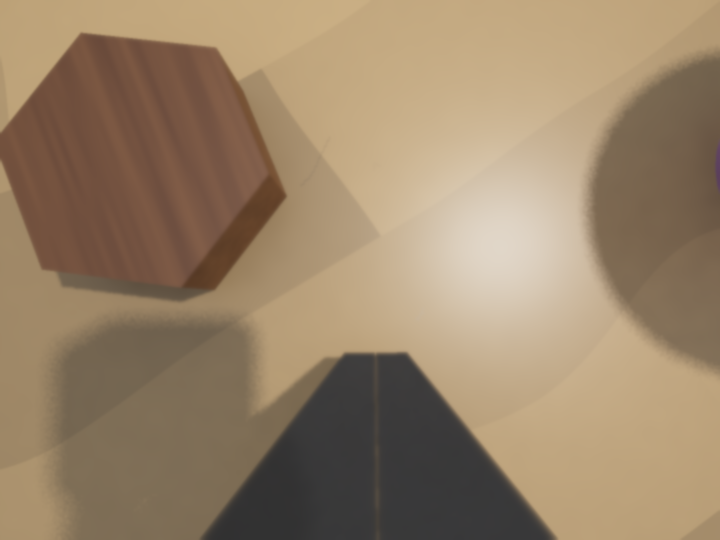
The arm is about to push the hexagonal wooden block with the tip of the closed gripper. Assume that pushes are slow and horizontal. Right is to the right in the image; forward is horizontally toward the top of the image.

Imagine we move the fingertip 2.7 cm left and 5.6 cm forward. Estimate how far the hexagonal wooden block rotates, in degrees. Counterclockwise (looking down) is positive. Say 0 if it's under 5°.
32

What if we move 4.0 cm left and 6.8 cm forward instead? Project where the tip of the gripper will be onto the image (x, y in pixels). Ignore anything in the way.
(191, 48)
